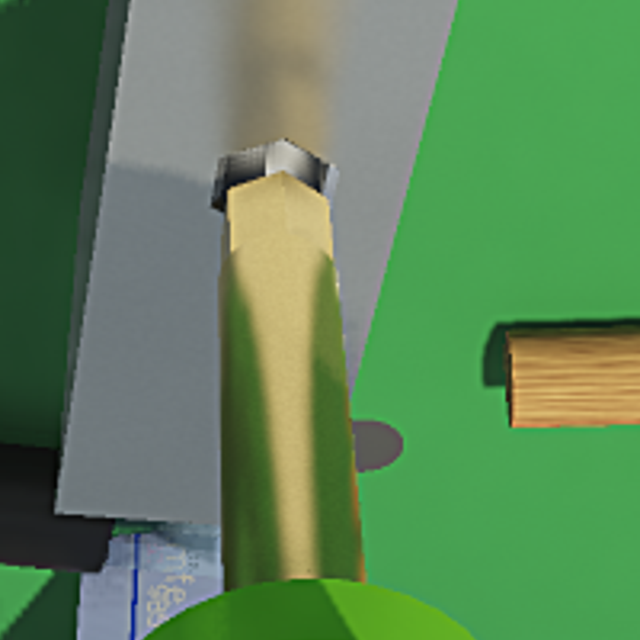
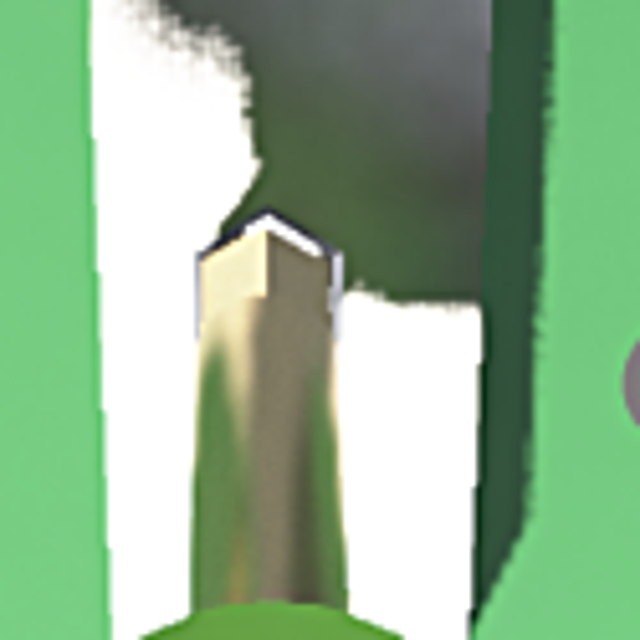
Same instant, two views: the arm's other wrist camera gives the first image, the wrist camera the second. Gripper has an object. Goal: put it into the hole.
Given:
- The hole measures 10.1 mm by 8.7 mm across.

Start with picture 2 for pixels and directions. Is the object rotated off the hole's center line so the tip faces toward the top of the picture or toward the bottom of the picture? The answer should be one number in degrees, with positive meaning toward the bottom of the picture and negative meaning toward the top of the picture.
-13.3
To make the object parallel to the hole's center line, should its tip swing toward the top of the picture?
No
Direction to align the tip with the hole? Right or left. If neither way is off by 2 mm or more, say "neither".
neither
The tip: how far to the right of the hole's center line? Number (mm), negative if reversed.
0
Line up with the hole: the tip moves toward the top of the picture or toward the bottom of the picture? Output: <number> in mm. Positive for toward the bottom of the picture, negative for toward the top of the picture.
1
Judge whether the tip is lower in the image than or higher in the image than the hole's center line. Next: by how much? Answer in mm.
Higher, 1 mm
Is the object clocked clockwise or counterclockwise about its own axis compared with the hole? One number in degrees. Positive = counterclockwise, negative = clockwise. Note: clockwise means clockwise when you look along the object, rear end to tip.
0.0
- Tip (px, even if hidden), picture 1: (274, 214)
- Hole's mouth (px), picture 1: (274, 188)
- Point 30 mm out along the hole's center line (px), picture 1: (276, 478)
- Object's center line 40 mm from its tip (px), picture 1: (291, 537)
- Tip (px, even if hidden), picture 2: (265, 293)
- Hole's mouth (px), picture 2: (267, 300)
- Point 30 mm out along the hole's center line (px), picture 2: (265, 426)
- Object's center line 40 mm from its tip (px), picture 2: (269, 627)
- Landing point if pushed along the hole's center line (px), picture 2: (265, 285)
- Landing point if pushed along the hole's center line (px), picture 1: (274, 196)
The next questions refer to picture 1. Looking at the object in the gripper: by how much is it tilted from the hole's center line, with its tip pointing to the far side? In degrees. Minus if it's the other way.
13.2
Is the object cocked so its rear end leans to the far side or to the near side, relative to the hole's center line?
Near side
